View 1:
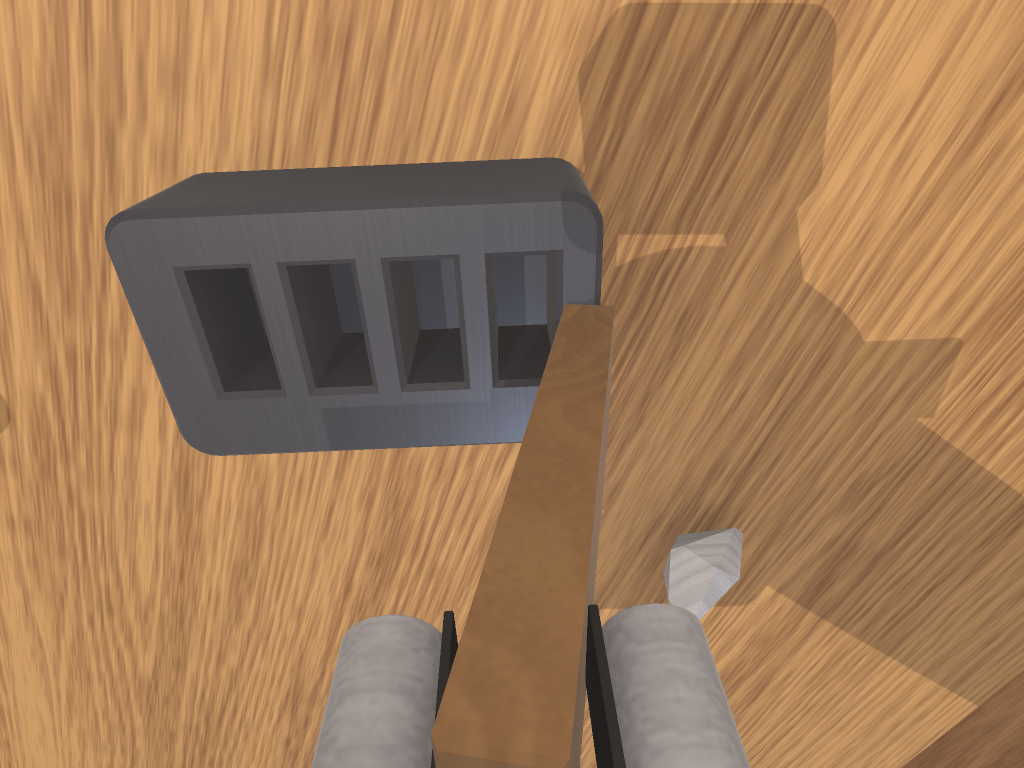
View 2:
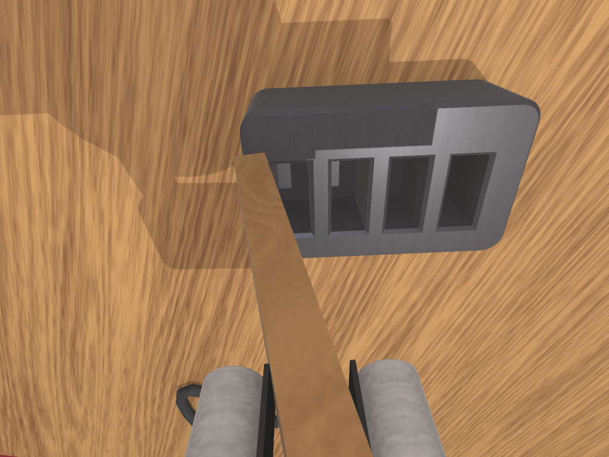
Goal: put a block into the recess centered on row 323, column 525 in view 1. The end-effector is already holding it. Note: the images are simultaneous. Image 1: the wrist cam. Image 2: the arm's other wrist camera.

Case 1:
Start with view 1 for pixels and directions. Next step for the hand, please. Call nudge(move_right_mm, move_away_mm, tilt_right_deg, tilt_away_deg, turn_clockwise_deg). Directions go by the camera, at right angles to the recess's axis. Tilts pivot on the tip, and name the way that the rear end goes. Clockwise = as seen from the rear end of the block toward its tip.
nudge(-10.1, -8.8, 11, 6, 0)

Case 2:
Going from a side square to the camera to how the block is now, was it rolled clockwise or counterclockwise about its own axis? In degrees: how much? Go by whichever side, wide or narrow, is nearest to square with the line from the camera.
7° counterclockwise
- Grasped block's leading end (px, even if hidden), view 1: (588, 361)
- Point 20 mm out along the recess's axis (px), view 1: (531, 378)
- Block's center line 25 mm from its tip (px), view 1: (576, 432)
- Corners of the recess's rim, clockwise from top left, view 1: (491, 259), (556, 256), (556, 380), (498, 383)
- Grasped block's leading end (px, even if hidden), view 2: (253, 188)
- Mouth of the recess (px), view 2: (292, 202)
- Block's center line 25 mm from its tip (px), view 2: (265, 238)
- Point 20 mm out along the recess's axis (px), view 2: (292, 237)
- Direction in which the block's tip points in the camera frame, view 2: [-0.23, -0.57, 0.79]
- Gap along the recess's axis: 3 mm
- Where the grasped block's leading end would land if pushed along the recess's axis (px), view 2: (254, 184)
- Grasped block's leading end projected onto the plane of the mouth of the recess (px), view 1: (585, 353)
